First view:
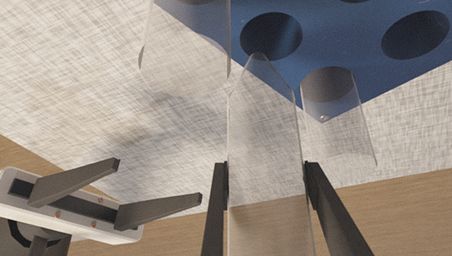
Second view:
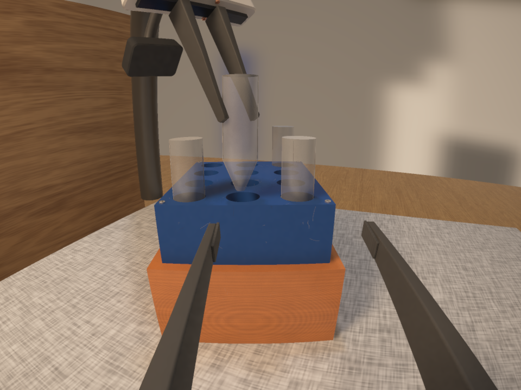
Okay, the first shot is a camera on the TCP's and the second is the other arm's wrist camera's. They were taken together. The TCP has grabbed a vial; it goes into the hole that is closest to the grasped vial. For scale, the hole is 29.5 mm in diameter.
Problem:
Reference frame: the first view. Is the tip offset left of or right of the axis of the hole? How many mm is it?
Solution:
7.0 mm left

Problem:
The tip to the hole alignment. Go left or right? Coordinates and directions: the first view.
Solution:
right

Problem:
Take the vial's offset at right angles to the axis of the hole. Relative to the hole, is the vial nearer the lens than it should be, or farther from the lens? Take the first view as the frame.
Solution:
Farther

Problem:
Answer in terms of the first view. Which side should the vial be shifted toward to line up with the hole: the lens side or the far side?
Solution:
the lens side
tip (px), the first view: (257, 57)
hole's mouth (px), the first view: (271, 38)
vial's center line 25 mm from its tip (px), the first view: (260, 100)
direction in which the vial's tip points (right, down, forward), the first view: [0.00, -0.83, 0.56]
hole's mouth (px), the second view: (242, 196)
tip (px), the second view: (240, 189)
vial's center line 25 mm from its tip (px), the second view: (240, 160)
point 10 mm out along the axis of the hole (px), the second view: (242, 185)
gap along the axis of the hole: 8.3 mm
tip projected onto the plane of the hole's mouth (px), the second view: (240, 199)
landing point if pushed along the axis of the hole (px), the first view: (256, 45)
